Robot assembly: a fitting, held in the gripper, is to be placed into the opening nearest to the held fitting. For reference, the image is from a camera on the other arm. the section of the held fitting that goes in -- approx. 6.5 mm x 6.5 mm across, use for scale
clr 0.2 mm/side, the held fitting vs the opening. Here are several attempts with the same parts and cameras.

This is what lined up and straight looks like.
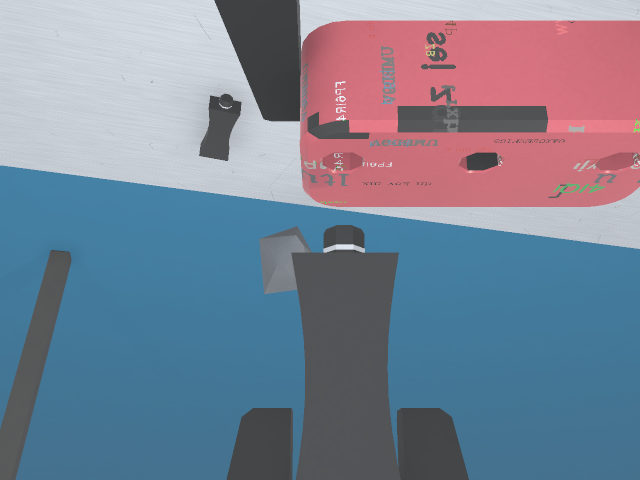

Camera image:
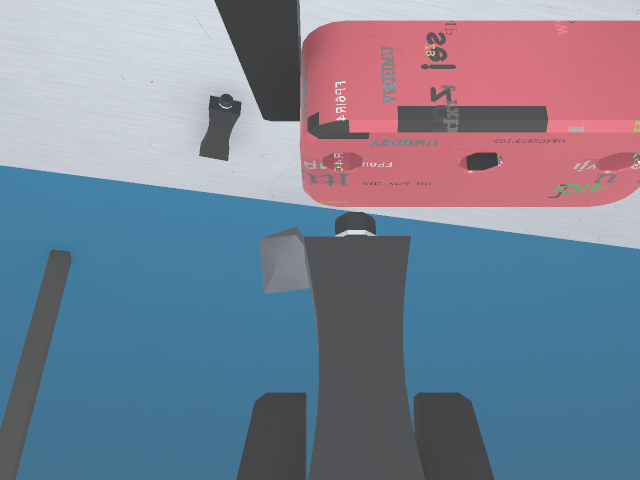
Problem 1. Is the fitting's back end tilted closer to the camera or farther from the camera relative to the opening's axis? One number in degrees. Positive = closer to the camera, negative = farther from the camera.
6
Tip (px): (354, 220)
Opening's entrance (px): (342, 162)
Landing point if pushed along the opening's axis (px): (353, 161)

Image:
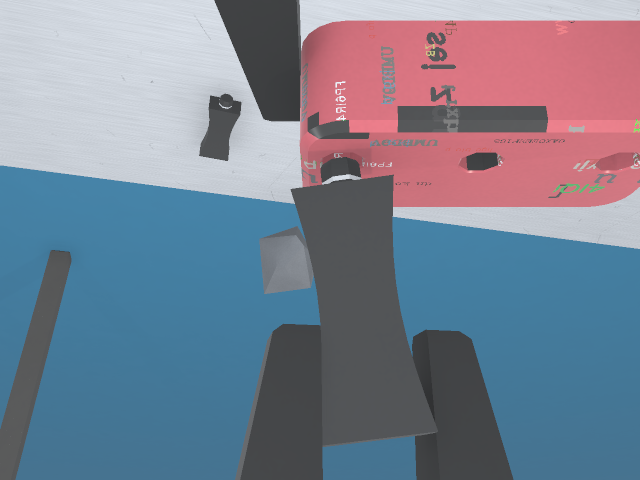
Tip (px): (339, 165)
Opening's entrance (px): (342, 162)
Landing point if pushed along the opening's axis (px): (339, 159)

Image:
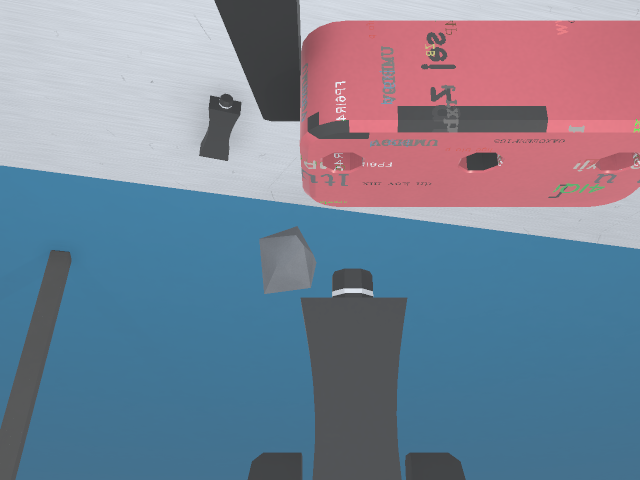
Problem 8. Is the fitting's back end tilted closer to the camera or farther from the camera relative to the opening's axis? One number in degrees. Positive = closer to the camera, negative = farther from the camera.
0
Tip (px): (351, 273)
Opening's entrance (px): (342, 162)
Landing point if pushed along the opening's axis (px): (350, 170)

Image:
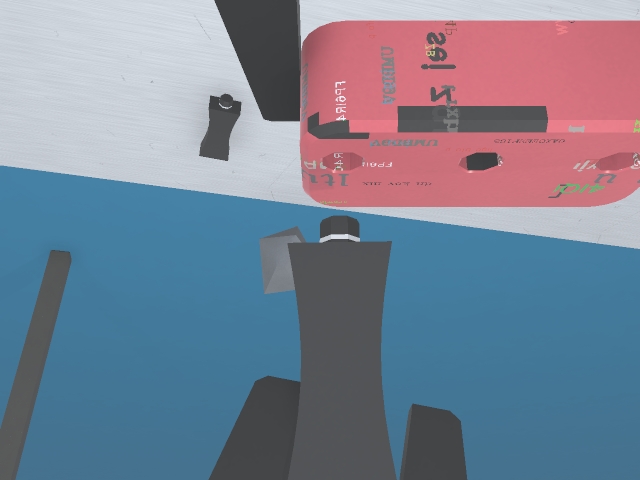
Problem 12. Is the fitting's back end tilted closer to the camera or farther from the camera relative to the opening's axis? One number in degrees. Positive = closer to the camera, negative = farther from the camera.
0
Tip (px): (339, 222)
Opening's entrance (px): (342, 162)
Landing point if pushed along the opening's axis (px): (339, 167)
